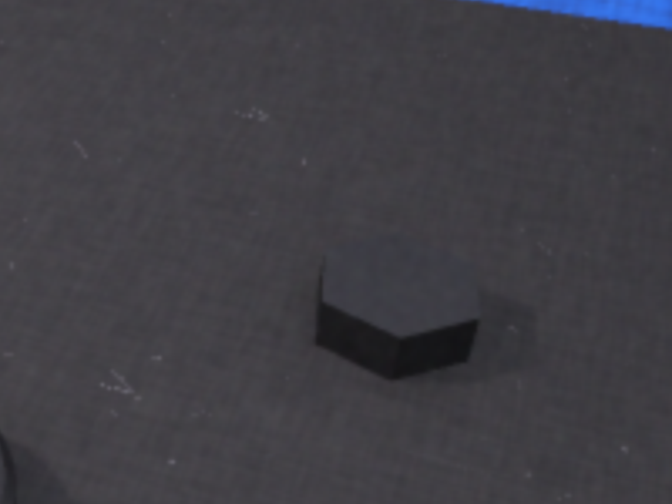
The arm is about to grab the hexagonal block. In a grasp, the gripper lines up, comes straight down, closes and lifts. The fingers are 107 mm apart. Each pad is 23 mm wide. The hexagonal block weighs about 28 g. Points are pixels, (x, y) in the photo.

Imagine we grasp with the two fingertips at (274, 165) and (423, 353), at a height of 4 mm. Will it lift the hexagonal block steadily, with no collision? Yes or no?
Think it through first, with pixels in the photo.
Way in: a finger hits the hexagonal block at (396, 330).
Answer: No
